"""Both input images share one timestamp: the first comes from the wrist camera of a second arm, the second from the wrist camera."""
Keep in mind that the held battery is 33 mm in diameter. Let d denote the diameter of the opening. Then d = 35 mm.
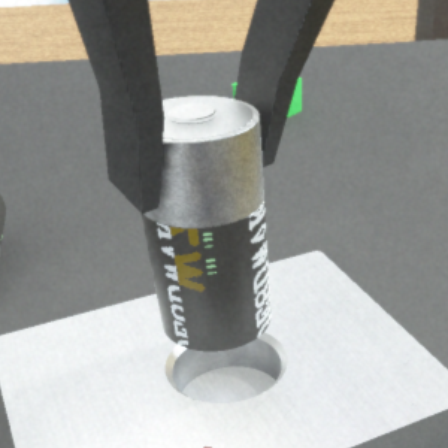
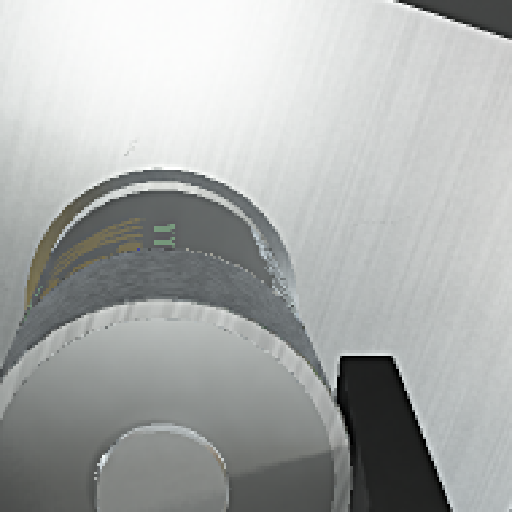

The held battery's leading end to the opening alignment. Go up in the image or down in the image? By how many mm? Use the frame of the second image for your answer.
down, 2 mm
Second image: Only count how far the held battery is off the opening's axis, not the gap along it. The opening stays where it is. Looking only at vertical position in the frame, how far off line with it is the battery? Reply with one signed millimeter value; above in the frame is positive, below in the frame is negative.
+2 mm
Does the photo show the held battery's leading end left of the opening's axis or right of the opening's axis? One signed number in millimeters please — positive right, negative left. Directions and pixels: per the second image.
0
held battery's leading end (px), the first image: x=217, y=319
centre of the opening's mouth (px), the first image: x=226, y=362
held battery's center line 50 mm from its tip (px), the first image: x=197, y=160
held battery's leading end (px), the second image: x=161, y=315
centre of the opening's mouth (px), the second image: x=161, y=305
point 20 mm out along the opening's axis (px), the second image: x=161, y=342
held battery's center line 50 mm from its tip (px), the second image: x=161, y=443
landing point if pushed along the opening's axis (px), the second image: x=161, y=289
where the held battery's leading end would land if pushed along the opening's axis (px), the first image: x=222, y=358
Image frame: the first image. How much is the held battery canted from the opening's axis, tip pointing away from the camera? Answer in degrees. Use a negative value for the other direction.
0
